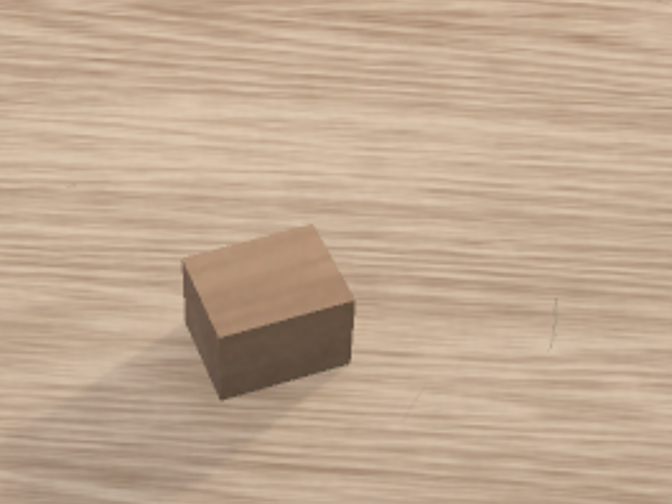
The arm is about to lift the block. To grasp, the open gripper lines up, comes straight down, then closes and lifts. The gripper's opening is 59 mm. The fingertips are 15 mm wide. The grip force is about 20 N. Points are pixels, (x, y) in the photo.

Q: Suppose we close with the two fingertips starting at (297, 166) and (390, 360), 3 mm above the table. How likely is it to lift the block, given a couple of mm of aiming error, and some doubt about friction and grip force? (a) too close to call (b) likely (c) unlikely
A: c
